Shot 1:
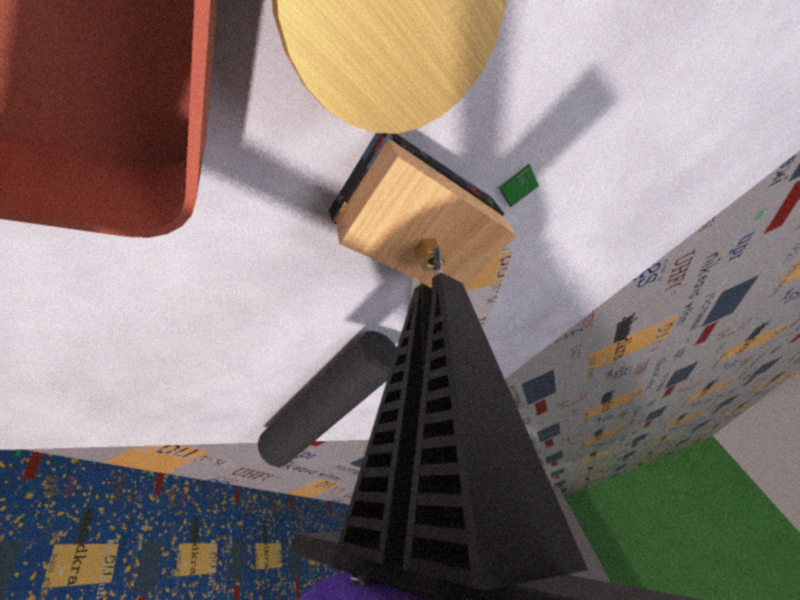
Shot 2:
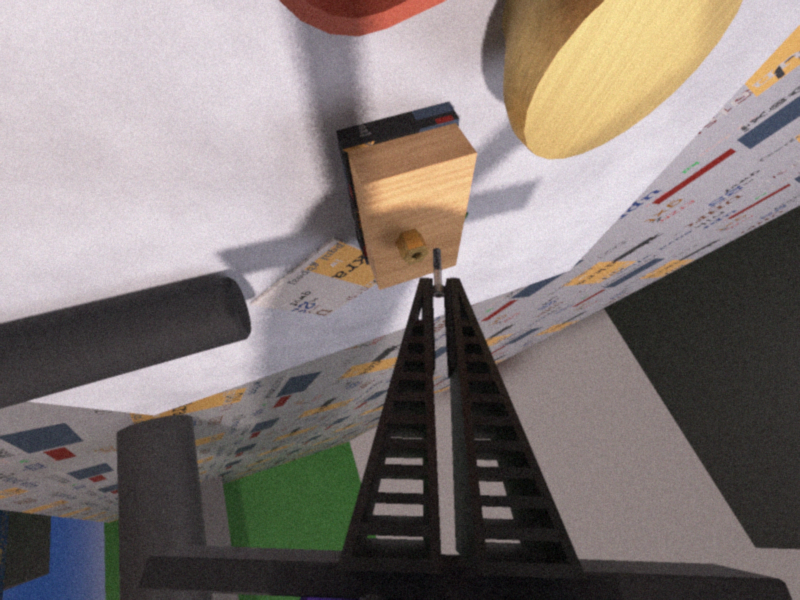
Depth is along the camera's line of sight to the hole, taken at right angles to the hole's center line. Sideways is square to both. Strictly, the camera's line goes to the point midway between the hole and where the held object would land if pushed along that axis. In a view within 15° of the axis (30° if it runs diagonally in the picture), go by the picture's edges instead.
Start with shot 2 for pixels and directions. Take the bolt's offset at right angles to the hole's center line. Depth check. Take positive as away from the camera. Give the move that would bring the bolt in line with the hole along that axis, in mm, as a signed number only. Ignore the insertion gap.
+2
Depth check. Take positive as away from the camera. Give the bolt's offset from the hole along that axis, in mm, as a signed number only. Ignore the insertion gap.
-2
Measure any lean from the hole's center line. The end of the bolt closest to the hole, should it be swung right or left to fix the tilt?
It should be swung left.
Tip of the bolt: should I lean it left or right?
Left.
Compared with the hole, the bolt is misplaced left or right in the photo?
Right
